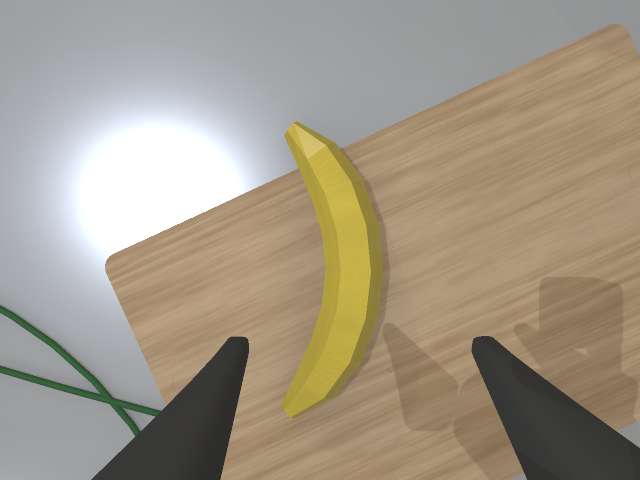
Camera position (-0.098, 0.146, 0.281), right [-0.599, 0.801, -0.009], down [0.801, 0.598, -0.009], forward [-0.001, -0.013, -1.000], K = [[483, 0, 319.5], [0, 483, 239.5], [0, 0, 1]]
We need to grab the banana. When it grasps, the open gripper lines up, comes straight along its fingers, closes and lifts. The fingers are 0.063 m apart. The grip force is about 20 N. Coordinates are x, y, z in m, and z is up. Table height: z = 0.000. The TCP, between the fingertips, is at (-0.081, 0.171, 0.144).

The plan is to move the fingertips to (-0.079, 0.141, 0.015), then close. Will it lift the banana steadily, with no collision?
No

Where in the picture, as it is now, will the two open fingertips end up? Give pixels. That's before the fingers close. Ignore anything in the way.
(239, 266) and (354, 266)
